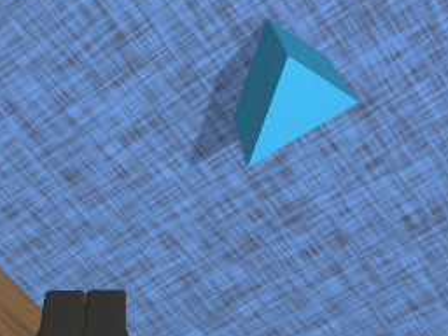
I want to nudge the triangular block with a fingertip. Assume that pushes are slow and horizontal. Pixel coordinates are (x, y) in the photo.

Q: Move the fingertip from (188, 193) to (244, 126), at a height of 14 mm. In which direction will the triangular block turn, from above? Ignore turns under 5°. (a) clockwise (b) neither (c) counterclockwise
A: b
